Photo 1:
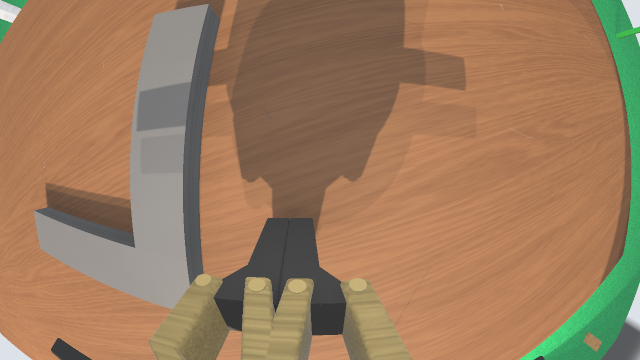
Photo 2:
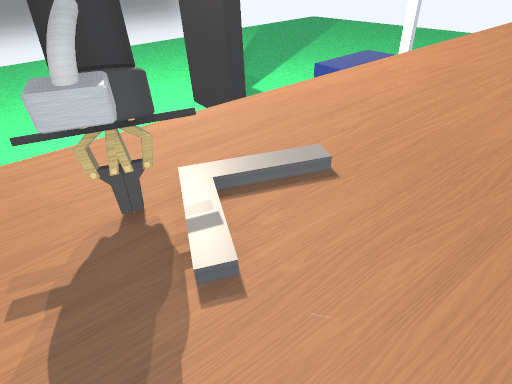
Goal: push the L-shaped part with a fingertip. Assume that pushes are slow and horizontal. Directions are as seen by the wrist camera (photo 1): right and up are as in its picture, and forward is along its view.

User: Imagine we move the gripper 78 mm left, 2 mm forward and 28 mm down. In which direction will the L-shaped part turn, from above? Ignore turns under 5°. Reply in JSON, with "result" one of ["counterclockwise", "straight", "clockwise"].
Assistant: {"result": "clockwise"}
